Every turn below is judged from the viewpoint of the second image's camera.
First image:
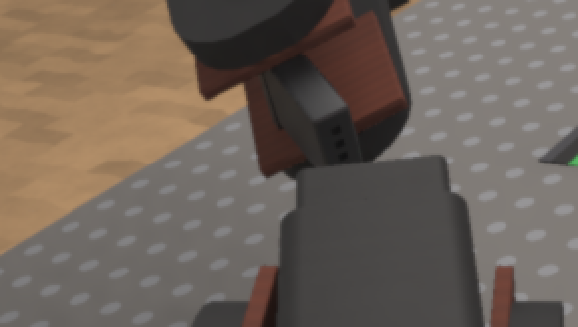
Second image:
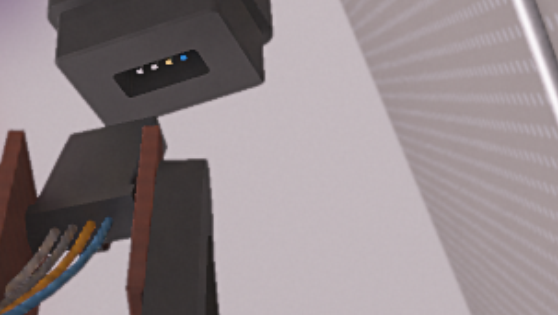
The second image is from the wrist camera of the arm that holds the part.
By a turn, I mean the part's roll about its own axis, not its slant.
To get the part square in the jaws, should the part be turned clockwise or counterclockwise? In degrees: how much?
clockwise, 14 deg
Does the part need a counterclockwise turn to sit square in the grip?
no
